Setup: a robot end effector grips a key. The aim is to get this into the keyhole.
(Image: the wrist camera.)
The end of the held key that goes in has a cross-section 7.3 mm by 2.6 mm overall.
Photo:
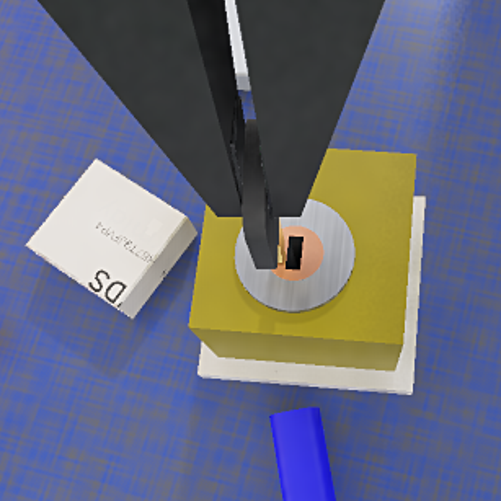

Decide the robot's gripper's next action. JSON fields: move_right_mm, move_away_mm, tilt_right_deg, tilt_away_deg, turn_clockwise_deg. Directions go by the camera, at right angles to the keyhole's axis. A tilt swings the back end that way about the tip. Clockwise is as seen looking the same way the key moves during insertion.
{"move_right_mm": 3.8, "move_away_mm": 0.9, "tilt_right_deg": -1, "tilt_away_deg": 1, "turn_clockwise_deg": 5}
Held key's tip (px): [279, 260]
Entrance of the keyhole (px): [294, 253]
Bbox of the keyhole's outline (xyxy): [285, 235, 303, 270]
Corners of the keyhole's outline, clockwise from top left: [288, 235], [303, 236], [300, 270], [285, 269]
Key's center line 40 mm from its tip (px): [255, 169]
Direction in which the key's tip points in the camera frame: [0.00, 0.21, 0.98]
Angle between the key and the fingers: 15 deg

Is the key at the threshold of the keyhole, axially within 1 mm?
Yes
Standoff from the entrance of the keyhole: 0.2 mm
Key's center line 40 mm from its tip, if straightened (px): [249, 168]
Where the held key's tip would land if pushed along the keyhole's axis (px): [279, 261]
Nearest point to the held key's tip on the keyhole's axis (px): [294, 252]
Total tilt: 2 deg
